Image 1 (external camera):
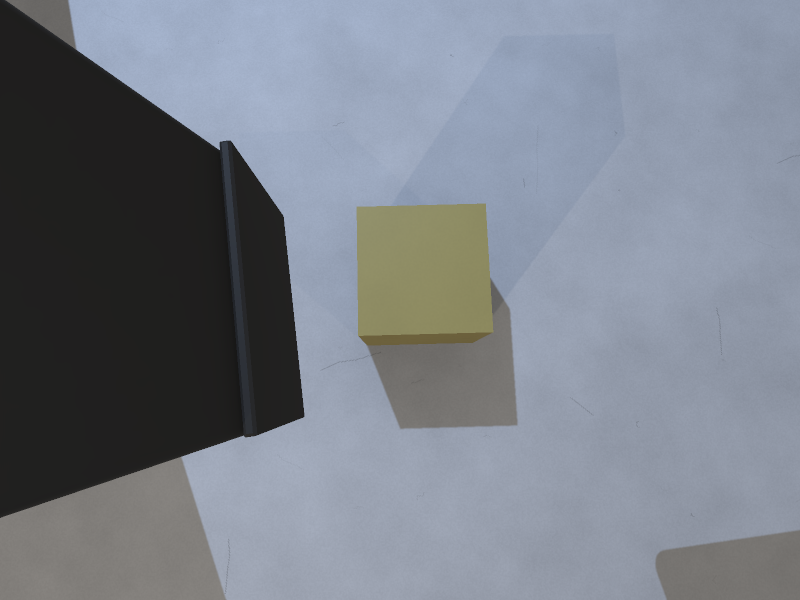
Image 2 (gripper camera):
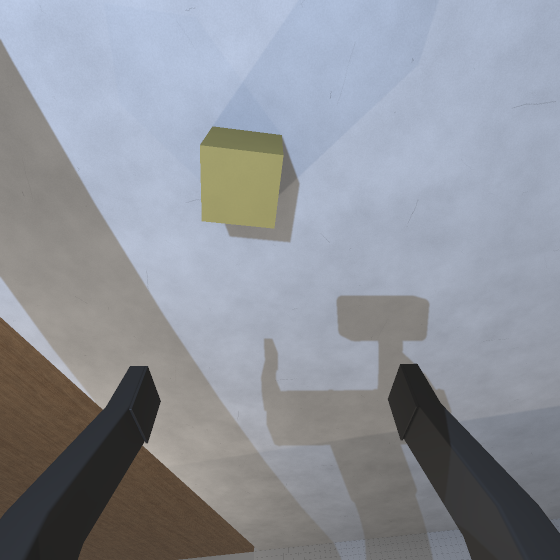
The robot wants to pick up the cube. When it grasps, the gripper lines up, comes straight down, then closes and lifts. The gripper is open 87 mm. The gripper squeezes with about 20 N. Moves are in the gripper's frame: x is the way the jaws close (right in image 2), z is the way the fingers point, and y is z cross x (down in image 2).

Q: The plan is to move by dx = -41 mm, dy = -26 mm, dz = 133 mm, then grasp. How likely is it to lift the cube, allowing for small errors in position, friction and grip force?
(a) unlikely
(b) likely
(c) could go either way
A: c

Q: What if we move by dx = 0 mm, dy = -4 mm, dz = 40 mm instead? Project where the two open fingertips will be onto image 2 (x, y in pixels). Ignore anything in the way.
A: (178, 302) and (369, 301)

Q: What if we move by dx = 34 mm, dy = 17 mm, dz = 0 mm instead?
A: (249, 409) and (467, 407)

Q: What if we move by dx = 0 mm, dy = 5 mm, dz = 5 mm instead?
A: (161, 380) and (386, 378)
